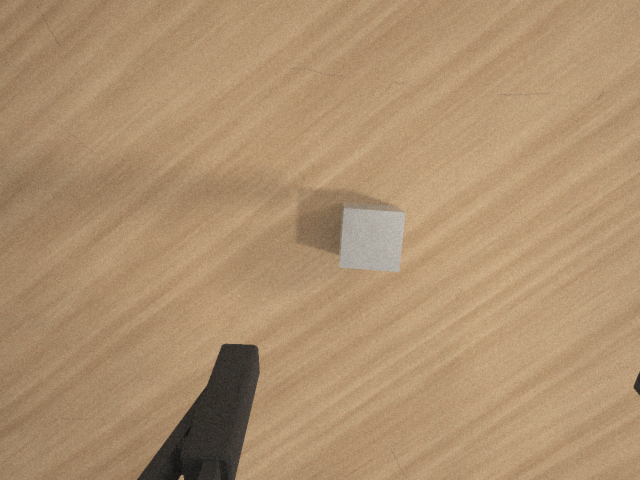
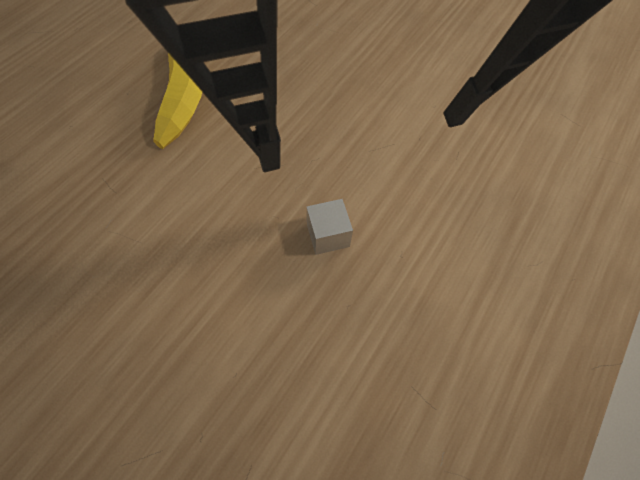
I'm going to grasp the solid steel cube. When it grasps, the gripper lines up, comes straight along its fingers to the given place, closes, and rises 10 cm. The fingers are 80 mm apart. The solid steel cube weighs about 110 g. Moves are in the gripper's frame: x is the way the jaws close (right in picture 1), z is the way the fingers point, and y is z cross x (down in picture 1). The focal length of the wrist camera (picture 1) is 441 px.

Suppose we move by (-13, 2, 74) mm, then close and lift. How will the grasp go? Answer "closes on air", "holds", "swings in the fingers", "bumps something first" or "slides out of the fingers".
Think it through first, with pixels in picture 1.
Open fingertips: (257, 228) and (474, 234)
Their height above the table: 39 mm
Way in: clear.
Between the pads: nothing. They close 14 mm short of it.
Answer: closes on air

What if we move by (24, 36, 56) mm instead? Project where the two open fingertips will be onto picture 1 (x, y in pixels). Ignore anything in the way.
(353, 337) and (576, 344)

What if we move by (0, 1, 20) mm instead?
(272, 310) and (587, 320)
